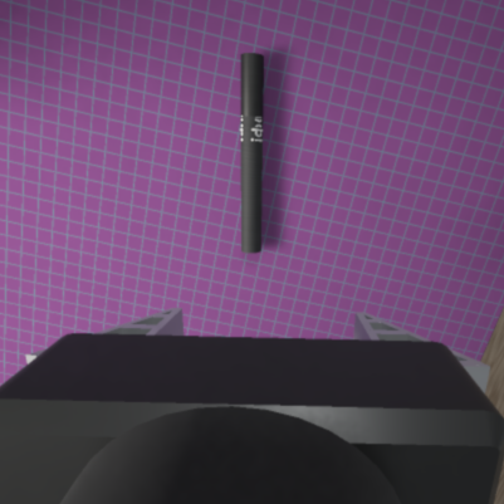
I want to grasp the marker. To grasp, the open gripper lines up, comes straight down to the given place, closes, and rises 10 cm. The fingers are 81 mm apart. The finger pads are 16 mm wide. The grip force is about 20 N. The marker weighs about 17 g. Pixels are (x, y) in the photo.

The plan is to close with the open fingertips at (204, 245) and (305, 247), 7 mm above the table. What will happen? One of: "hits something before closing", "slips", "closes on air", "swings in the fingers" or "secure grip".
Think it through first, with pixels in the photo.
Way in: clear.
The fingers overlap it by 9 mm from their tips.
Width at the pads: 15 mm
Once gripped, the pads press on it head-on.
Weight: about 17 g
Center of mass: (251, 159), 66 mm horizontally from the middle of where it's gripped
The pads can hold that.
Answer: secure grip
